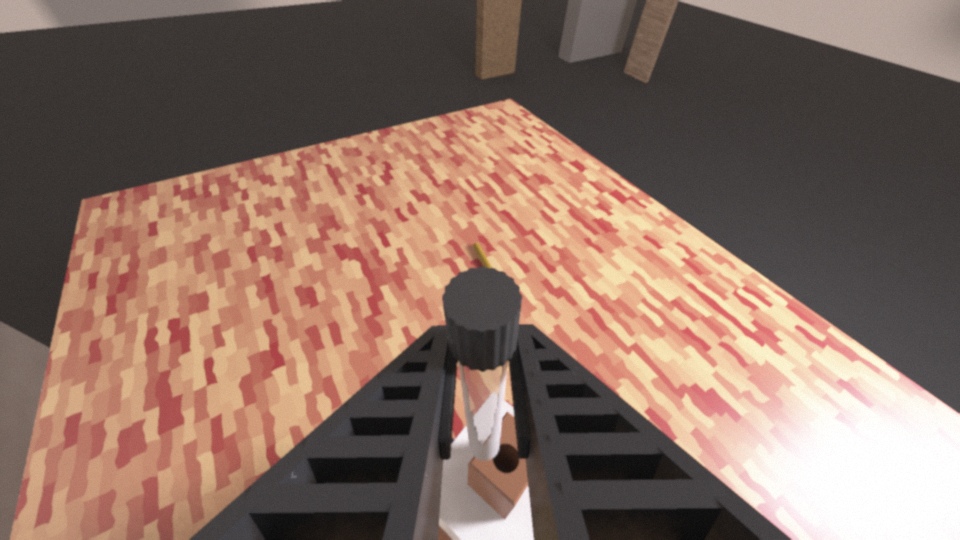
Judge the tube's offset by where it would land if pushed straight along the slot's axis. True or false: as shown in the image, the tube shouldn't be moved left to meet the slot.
True
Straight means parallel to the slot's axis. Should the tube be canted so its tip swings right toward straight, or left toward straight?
Left
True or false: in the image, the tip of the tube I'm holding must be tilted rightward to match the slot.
False
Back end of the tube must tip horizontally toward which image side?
Right
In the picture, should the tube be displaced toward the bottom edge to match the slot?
No
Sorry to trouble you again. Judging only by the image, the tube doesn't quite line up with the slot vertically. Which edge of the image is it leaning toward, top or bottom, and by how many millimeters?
Bottom, 1.8 mm
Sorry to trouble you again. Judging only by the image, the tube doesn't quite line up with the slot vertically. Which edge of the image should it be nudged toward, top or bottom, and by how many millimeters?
Top, 1.8 mm
